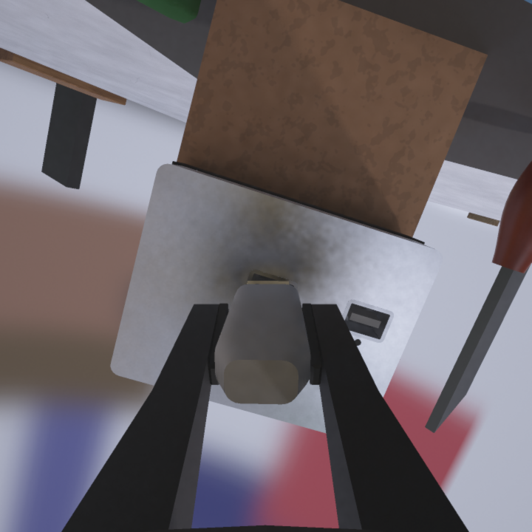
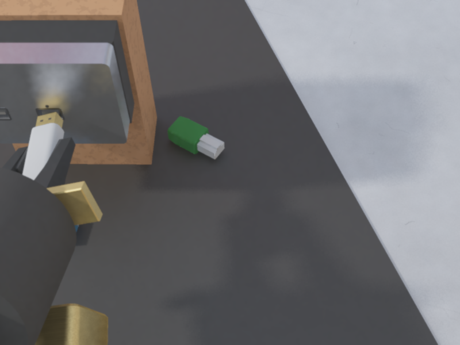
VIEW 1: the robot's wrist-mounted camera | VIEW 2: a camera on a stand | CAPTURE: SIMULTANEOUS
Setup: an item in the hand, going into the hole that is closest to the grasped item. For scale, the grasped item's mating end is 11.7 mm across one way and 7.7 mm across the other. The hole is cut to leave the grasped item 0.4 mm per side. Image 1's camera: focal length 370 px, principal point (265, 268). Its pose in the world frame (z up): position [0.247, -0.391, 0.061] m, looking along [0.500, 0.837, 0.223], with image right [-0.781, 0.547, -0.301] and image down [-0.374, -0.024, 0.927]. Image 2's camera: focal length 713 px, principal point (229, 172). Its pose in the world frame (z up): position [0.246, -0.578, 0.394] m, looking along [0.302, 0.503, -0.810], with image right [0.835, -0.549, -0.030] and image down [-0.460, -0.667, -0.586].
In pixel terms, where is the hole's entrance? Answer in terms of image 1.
(269, 292)

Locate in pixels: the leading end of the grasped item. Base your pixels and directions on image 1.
(268, 293)

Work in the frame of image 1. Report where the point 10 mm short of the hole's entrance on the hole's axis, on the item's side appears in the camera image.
(270, 303)

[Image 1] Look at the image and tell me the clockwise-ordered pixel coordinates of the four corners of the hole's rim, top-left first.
(253, 273), (294, 285), (285, 311), (245, 299)

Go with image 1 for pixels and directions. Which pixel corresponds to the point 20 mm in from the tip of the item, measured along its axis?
(266, 318)

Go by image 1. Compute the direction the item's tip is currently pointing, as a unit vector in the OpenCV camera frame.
[0.03, -0.23, 0.97]

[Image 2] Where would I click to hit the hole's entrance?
(50, 114)

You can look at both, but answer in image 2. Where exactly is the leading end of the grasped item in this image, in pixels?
(50, 118)

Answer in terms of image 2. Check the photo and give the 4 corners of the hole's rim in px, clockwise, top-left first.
(37, 109), (59, 109), (62, 119), (41, 119)

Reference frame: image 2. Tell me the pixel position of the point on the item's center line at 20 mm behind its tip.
(45, 146)

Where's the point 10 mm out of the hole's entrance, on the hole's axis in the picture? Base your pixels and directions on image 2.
(46, 128)

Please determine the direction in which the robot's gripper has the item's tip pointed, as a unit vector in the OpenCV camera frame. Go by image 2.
[0.00, -0.81, 0.59]

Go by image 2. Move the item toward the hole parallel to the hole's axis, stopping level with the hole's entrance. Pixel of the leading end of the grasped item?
(51, 114)

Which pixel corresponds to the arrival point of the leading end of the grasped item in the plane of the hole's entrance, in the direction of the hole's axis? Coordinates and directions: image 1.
(268, 290)

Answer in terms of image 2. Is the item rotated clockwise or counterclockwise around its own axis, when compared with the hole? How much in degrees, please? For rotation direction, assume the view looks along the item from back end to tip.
18° counterclockwise

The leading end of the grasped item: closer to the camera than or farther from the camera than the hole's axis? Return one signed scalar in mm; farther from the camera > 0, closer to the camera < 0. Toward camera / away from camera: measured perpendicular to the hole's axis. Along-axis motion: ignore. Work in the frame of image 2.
0.1

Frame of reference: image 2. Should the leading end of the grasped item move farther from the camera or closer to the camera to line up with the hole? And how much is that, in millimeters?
0.1 mm closer

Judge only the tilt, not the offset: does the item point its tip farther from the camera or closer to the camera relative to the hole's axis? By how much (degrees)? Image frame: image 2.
1° farther

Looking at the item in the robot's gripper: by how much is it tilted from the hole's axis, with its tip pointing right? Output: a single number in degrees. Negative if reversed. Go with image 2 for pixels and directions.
-2

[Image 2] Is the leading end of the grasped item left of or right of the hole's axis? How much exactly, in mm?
0.7 mm right

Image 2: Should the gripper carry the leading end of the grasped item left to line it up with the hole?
yes
